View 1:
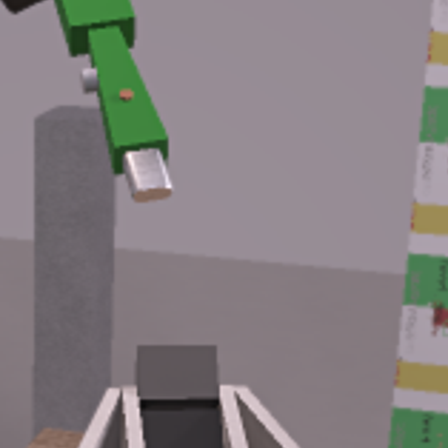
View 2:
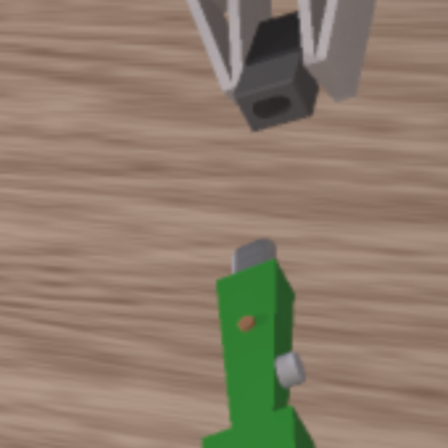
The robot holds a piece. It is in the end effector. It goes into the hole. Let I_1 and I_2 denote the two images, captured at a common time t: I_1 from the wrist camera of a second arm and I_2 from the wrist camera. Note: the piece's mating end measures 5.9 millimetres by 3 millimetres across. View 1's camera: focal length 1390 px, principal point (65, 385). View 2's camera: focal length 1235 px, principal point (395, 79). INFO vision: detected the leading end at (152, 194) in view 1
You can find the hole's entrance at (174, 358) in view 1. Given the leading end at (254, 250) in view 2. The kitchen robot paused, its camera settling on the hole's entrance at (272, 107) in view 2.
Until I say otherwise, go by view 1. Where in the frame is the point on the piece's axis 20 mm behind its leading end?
(121, 95)

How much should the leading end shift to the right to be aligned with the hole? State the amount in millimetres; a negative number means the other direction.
+1.9

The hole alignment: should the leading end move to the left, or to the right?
Right

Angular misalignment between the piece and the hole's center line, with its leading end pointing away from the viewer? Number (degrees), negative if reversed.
-1

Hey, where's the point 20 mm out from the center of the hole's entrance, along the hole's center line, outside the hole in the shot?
(168, 234)

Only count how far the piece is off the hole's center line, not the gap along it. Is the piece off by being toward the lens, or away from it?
Away from the lens, 3.0 mm.

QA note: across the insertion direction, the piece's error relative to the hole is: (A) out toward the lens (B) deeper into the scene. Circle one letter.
B

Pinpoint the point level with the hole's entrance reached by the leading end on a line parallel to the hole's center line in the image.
(160, 371)

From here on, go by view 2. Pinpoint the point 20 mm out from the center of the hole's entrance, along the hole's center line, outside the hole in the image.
(246, 189)

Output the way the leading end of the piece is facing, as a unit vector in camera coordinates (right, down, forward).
[-0.11, -0.49, 0.86]

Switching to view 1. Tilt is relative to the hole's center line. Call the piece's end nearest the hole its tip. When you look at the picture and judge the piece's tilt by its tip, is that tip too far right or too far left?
The tip is too far right.

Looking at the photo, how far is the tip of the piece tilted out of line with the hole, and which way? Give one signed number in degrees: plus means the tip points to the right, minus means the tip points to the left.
12°

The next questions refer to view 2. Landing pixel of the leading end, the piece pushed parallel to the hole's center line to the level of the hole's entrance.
(290, 121)
